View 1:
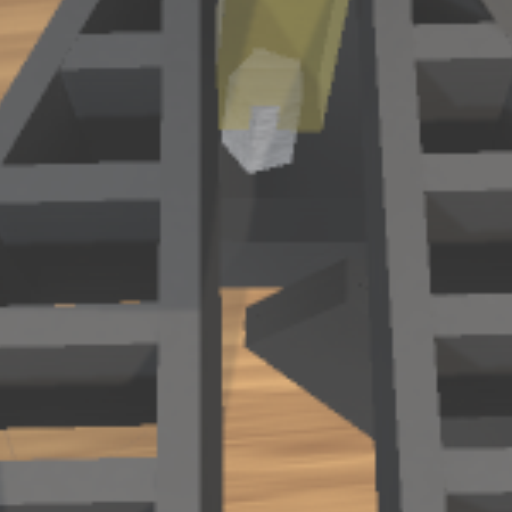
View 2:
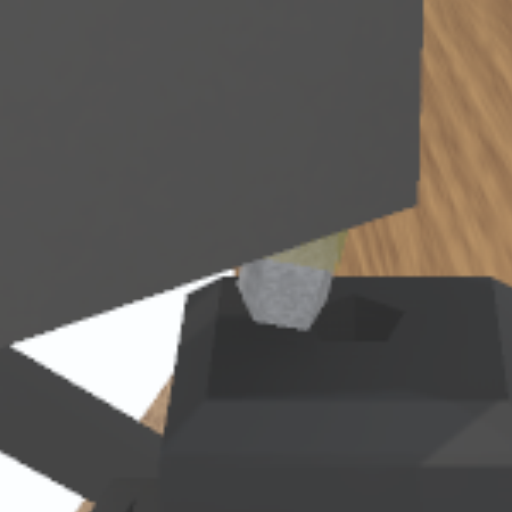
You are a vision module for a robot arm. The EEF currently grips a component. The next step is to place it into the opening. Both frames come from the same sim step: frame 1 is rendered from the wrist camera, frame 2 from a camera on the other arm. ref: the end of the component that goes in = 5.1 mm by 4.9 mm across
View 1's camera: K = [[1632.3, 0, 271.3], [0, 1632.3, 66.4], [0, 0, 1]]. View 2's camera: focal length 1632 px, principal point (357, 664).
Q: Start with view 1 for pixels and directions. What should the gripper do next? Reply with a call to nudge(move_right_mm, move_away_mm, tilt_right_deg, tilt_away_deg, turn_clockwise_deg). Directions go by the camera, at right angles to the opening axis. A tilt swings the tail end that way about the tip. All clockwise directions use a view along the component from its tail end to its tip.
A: nudge(0.5, 4.1, -7, -13, 2)
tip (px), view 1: (259, 144)
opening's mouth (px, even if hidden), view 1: (262, 94)
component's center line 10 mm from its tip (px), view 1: (271, 63)
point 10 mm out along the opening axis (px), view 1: (258, 40)
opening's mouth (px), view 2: (354, 319)
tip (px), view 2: (281, 304)
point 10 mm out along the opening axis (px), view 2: (353, 150)
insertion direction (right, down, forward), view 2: [0.00, 0.76, 0.65]
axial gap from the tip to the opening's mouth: 1 mm
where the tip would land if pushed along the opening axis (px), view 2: (281, 318)
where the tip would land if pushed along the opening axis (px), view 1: (259, 148)

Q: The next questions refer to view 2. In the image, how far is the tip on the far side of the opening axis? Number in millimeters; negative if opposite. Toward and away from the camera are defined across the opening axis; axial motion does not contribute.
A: 0
